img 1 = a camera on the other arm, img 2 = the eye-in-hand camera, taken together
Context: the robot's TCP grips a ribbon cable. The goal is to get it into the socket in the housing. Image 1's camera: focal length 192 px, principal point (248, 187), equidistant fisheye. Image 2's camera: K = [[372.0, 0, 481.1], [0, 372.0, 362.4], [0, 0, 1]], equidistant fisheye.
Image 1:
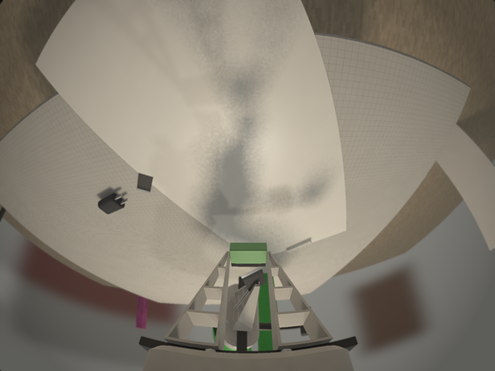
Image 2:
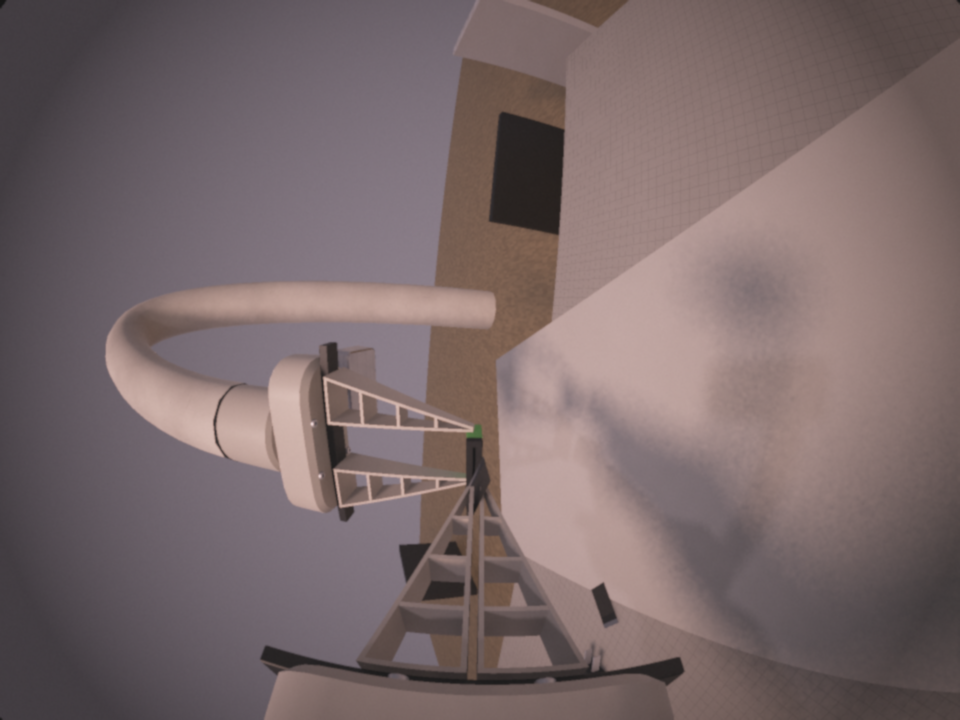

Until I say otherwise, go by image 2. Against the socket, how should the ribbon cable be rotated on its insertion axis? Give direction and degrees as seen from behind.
Anticlockwise 24.2°

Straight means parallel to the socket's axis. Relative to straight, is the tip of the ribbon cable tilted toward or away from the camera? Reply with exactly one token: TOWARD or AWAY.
AWAY

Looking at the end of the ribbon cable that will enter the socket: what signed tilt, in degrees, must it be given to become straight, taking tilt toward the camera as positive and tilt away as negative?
11.7°

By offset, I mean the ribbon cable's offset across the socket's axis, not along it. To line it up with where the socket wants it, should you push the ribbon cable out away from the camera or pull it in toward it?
Push out

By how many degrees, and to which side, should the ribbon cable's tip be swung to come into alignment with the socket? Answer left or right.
2.4 degrees, right

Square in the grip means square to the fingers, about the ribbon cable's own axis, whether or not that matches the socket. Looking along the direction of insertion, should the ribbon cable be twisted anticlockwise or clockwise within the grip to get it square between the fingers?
anticlockwise

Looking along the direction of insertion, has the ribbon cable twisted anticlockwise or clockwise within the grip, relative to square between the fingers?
clockwise
